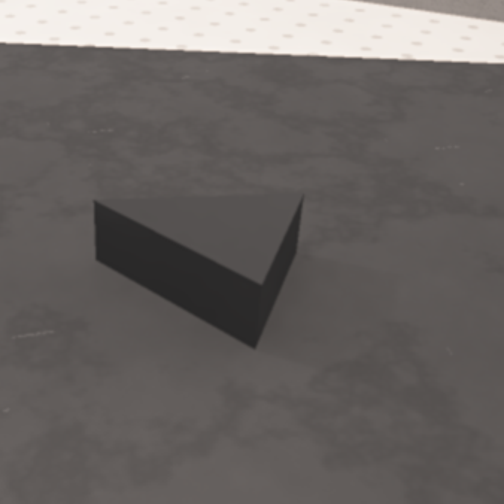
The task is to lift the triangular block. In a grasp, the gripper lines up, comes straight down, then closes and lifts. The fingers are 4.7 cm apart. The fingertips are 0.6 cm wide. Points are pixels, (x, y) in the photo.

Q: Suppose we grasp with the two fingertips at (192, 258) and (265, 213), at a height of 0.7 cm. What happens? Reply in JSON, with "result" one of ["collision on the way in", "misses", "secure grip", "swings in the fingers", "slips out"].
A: {"result": "collision on the way in"}
